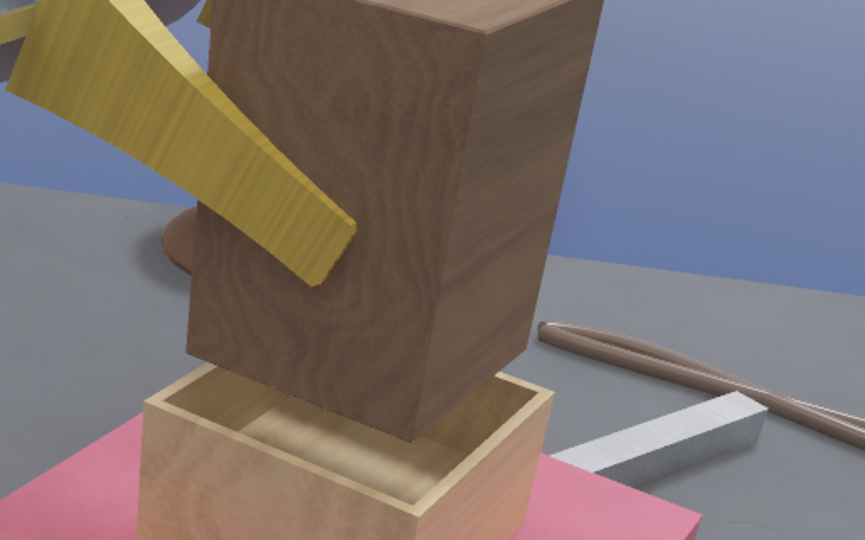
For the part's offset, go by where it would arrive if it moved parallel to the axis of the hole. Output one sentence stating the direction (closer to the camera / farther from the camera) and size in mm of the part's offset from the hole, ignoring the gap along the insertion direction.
The part is 1.6 mm farther from the camera.
